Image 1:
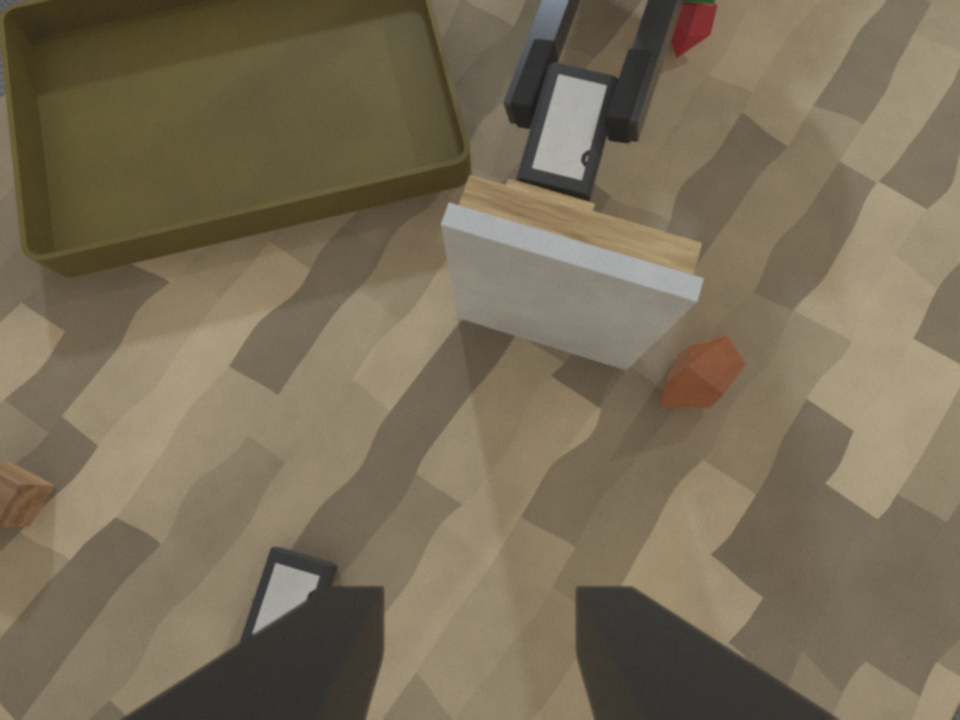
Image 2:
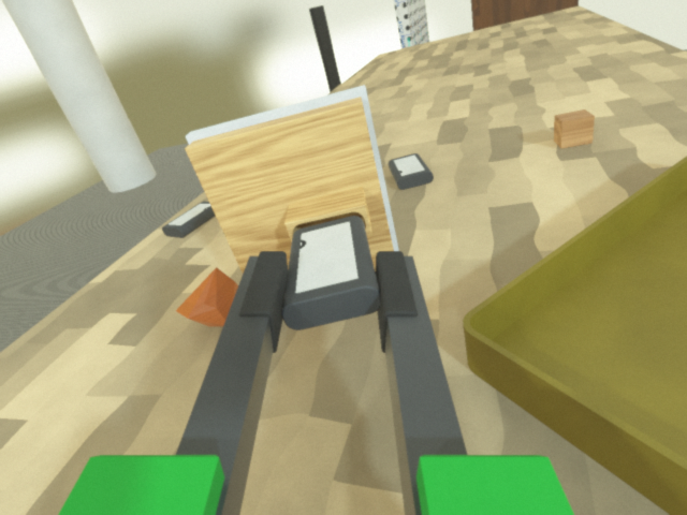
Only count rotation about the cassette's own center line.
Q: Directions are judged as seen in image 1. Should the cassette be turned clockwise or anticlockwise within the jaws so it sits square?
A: Anticlockwise
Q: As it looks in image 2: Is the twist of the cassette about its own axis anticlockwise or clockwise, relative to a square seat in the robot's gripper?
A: Anticlockwise
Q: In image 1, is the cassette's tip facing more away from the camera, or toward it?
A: Toward
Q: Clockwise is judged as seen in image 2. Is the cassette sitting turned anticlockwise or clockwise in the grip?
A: Anticlockwise
